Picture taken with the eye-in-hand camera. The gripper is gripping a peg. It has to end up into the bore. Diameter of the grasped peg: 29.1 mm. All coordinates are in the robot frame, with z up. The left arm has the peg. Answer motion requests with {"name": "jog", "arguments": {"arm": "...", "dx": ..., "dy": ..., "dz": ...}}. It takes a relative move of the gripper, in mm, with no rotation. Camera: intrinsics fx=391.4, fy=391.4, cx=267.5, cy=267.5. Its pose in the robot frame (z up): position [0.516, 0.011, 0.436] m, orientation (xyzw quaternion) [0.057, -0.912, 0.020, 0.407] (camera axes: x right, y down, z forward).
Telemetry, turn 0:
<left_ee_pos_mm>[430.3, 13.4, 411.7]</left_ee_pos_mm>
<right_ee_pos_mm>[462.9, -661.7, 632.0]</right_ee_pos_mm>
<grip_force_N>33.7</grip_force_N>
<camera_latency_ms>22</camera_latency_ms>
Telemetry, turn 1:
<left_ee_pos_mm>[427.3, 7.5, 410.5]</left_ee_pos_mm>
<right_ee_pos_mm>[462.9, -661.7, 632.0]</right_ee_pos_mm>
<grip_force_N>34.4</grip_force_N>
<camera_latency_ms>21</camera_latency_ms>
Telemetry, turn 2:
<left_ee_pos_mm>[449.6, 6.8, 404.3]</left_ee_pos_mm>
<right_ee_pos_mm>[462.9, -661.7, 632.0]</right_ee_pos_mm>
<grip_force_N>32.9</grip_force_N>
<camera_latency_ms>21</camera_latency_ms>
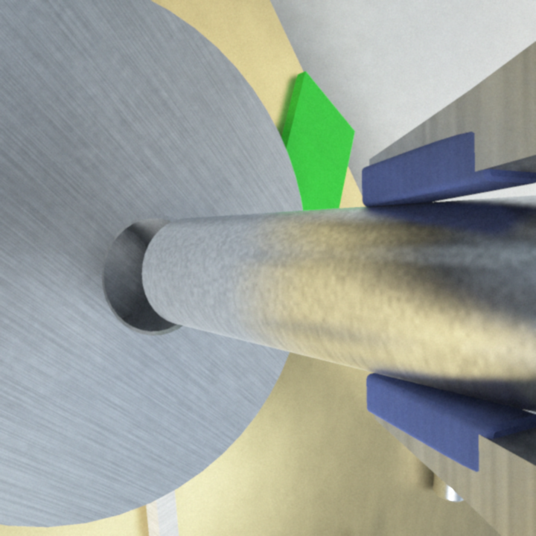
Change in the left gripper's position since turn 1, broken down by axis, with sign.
[22.3, -0.7, -6.2]
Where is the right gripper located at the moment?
[462.9, -661.7, 632.0]
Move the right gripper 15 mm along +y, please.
{"name": "jog", "arguments": {"arm": "right", "dx": 0.0, "dy": 15.0, "dz": 0.0}}
